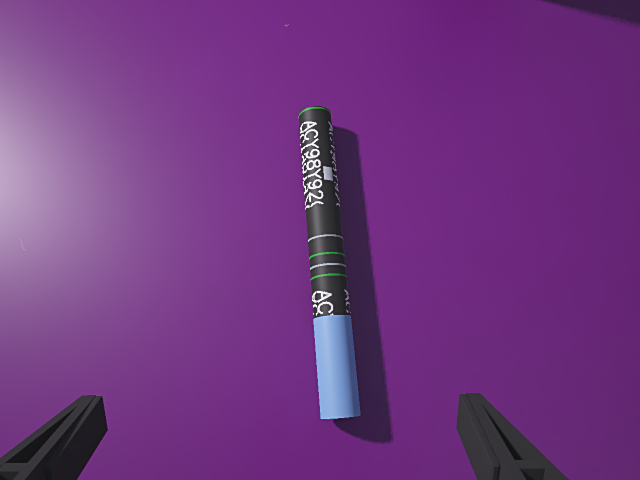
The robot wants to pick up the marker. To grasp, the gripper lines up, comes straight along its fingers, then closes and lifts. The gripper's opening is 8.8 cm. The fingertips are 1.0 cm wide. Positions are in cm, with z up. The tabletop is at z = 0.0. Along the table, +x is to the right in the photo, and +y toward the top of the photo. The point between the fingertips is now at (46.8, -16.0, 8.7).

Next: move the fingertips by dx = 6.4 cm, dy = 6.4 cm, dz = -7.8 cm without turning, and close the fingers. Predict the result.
A finger hits the marker on the way in.
